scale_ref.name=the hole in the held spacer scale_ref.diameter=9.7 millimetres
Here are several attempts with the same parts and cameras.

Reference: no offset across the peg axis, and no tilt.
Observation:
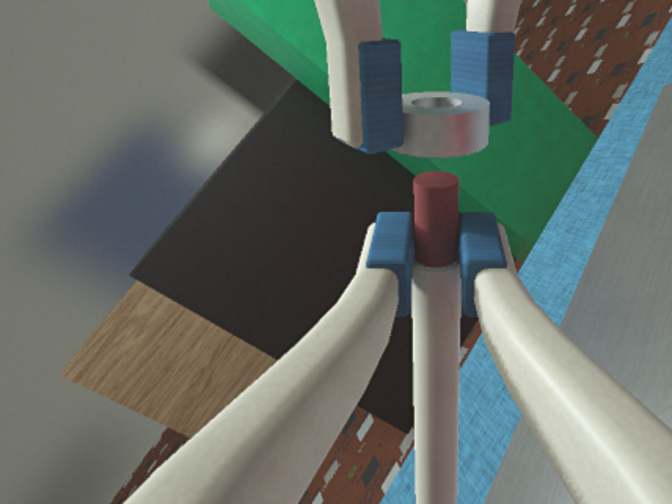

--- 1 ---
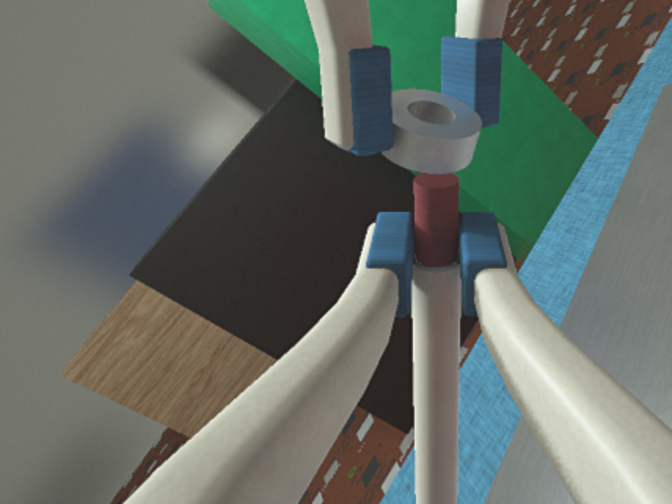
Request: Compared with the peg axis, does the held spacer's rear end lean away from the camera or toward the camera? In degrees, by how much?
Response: toward, 13°

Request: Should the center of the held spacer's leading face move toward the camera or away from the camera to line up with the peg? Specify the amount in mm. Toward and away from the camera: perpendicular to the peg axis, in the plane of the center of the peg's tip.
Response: toward, 4 mm

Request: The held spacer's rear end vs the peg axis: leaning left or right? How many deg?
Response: right, 12°
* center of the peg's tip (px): [436, 179]
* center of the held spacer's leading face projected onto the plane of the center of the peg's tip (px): [424, 172]

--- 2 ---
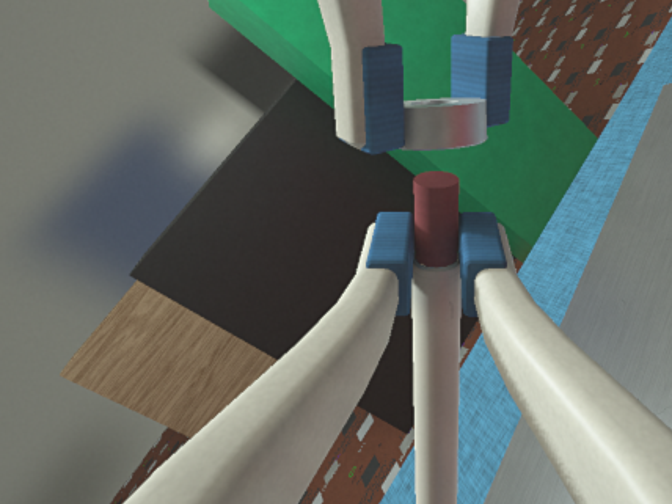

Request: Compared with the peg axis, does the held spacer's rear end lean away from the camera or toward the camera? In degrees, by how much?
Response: away, 8°

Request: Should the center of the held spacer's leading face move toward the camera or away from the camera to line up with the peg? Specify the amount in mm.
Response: toward, 3 mm

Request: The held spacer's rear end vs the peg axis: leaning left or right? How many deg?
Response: left, 3°
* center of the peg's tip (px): [436, 179]
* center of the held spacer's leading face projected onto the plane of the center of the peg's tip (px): [436, 174]
